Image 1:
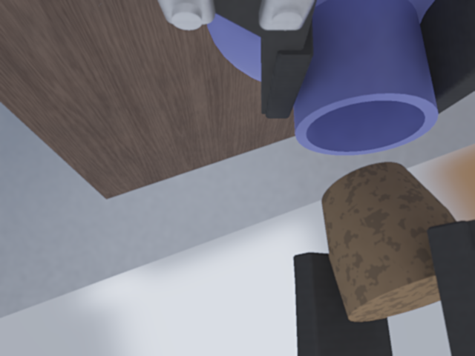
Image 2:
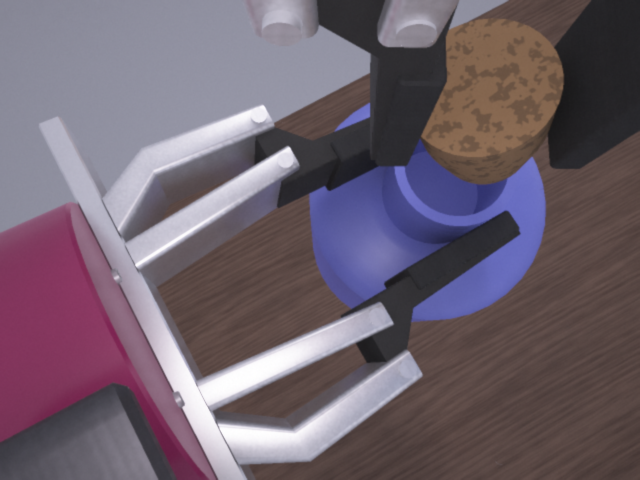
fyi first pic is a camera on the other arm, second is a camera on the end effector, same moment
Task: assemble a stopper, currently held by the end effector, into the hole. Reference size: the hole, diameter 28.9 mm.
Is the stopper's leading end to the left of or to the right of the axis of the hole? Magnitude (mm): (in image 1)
left, 1.7 mm
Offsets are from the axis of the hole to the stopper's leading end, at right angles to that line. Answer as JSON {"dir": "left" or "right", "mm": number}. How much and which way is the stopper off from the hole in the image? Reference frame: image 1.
{"dir": "left", "mm": 1.7}
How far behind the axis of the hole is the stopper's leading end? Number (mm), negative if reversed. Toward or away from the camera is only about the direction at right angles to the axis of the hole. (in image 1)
2.5
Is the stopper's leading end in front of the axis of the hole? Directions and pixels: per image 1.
no
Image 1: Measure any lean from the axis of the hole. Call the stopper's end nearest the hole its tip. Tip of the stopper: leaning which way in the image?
Left
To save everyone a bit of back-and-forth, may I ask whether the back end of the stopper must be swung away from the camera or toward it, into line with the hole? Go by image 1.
Away
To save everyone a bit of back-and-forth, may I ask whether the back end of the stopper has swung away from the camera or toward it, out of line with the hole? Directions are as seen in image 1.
Toward
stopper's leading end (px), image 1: [363, 189]
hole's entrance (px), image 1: [363, 129]
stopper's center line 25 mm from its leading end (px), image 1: [411, 285]
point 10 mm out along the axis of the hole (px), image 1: [367, 166]
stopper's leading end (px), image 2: [484, 142]
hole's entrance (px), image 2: [456, 165]
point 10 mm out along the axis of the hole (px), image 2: [467, 152]
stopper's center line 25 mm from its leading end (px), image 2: [480, 92]
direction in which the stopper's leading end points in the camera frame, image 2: [0.33, 0.23, 0.92]
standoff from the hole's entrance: 15.0 mm
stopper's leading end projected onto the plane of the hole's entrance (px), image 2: [466, 162]
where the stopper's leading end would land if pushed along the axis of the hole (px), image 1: [356, 134]
